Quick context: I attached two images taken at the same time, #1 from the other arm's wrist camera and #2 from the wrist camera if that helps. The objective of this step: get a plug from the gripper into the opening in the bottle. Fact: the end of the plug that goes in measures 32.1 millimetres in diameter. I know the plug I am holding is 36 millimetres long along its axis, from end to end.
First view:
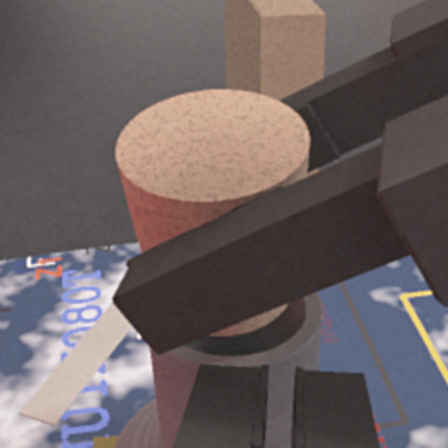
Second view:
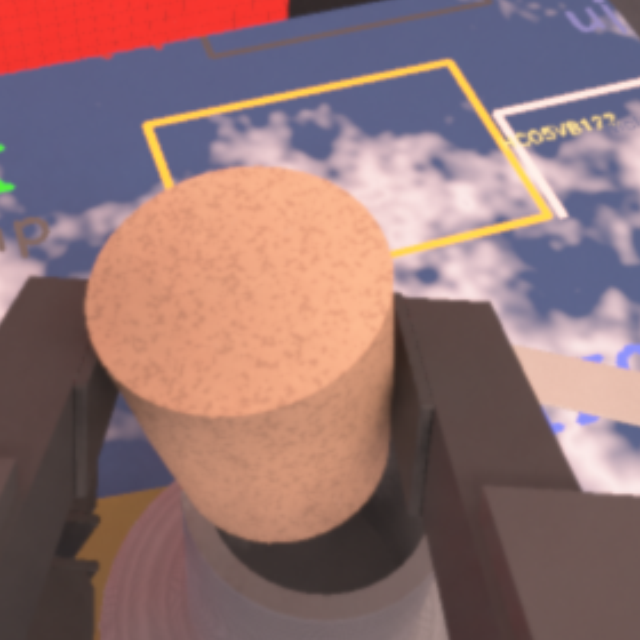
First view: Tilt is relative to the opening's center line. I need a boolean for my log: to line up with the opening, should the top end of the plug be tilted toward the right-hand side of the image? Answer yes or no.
yes
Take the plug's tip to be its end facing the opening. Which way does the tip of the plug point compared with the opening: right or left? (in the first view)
Right
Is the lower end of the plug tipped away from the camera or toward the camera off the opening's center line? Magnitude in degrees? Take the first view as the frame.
Away, 10 deg
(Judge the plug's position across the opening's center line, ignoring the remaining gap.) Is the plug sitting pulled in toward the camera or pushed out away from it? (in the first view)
Pulled in toward the camera, 5.7 mm.
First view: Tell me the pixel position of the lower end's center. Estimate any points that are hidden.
(224,282)
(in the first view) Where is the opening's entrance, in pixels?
(233,308)
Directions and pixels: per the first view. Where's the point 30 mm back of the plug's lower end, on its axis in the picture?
(214,167)
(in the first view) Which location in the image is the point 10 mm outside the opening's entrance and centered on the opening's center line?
(232,271)
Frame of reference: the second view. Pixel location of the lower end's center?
(281,441)
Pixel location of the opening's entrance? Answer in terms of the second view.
(319,484)
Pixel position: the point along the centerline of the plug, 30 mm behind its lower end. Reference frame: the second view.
(245,312)
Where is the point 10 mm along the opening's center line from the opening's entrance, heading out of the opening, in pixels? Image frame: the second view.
(324,450)
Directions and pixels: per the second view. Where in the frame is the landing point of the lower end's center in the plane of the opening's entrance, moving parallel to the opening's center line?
(277,479)
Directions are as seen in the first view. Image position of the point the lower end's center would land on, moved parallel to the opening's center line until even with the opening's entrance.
(226,324)
